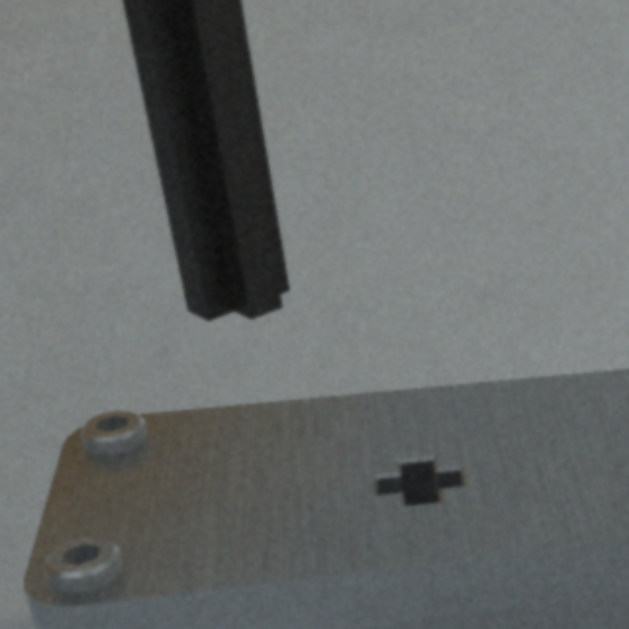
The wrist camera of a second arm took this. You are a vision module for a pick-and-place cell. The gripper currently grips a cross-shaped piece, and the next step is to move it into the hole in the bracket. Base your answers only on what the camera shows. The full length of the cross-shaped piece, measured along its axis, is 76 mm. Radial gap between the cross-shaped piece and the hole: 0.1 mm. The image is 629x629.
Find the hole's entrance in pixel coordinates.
x=419, y=480
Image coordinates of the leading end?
x=239, y=300
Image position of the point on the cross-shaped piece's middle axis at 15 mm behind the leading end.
x=210, y=143
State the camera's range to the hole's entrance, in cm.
15.2 cm
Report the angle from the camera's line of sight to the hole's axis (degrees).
59
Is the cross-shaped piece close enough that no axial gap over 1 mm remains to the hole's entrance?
No
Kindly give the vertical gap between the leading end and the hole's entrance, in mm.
24.6
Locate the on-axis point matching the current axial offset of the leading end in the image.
x=399, y=266
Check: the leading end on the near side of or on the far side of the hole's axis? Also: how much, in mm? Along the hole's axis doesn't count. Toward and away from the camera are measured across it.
4.8 mm to the near side
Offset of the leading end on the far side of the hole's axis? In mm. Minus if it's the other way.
-4.8
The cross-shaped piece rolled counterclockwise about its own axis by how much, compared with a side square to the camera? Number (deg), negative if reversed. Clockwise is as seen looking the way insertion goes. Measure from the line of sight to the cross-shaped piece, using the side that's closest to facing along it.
30
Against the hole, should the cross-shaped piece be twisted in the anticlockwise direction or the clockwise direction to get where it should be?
clockwise
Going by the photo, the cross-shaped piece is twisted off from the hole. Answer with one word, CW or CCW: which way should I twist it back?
CW
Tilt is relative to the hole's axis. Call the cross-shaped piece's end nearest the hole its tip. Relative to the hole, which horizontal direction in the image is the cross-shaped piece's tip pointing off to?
Right
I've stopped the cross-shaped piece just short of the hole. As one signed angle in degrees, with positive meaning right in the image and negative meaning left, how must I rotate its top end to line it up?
2°
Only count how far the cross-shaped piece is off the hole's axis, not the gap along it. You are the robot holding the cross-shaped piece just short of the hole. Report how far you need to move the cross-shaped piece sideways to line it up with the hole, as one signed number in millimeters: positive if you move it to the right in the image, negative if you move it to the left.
+15.0 mm
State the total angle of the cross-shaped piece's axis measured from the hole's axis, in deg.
2
